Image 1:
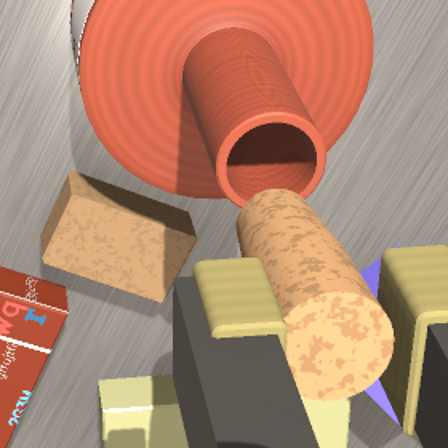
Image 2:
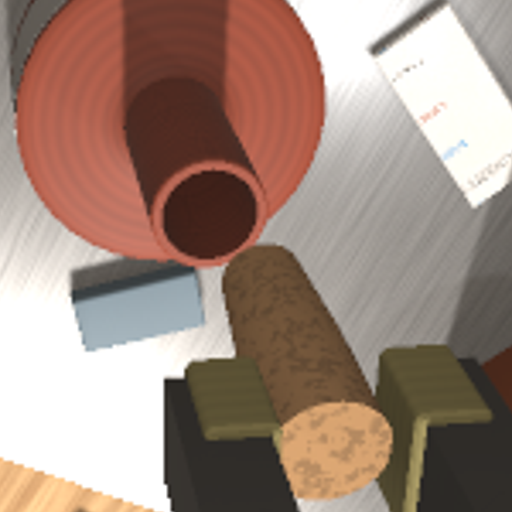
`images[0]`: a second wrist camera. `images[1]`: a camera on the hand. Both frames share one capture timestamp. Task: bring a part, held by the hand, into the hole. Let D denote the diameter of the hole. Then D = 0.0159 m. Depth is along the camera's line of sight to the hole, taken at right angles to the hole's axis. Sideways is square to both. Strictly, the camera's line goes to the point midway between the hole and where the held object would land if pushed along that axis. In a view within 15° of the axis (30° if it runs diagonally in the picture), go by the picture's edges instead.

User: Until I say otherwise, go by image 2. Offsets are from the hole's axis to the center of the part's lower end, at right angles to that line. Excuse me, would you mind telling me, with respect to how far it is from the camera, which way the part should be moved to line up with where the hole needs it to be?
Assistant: Nearer the camera
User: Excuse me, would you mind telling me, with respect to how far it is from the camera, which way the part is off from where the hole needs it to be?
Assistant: Too far from the camera
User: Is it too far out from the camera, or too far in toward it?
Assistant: Too far out from the camera, 2 mm.
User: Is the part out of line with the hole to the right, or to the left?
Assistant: right
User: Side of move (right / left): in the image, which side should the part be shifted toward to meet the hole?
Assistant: Left
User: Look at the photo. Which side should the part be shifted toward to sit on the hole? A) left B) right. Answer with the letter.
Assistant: A
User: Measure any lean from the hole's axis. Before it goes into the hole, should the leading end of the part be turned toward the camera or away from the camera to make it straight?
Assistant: away
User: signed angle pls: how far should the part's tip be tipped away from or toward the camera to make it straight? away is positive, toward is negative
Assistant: +5.6°
